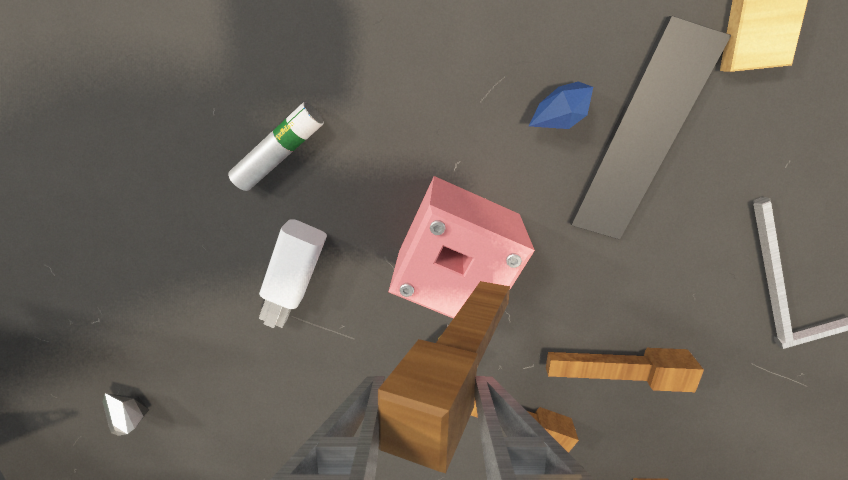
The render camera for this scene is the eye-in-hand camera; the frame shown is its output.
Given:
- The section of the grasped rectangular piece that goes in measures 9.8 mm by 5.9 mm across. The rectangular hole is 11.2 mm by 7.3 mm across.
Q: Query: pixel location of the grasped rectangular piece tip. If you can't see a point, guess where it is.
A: (494, 291)
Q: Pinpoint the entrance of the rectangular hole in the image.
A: (453, 261)
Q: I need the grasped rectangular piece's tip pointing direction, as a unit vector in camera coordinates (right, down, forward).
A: [0.38, -0.27, 0.89]
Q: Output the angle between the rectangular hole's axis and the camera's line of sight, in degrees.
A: 28°
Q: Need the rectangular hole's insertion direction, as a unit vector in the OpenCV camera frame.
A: [0.06, -0.42, 0.91]
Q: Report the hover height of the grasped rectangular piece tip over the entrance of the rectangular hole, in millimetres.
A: 11.3 mm
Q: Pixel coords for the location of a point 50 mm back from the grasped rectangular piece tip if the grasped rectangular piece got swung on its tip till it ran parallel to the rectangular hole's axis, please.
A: (515, 416)
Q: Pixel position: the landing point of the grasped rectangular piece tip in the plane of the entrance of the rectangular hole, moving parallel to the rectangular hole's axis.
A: (491, 274)
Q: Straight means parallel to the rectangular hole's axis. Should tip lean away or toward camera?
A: toward
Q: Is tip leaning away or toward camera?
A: away
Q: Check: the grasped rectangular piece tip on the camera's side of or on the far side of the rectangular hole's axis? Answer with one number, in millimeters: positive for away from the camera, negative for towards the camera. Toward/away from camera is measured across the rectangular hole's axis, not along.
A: 6.6
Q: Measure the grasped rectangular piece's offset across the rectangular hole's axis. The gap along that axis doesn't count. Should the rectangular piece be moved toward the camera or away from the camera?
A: toward the camera
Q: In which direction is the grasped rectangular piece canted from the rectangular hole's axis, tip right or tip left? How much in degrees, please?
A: right, 17°
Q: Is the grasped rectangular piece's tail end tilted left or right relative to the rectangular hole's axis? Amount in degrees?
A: left, 17°
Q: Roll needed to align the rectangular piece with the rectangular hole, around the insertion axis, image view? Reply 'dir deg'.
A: cw 24
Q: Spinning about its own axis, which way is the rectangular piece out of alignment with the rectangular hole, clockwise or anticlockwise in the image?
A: It's out anticlockwise.
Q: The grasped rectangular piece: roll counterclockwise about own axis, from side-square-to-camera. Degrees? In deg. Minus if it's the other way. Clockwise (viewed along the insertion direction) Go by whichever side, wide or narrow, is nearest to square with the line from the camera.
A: 23
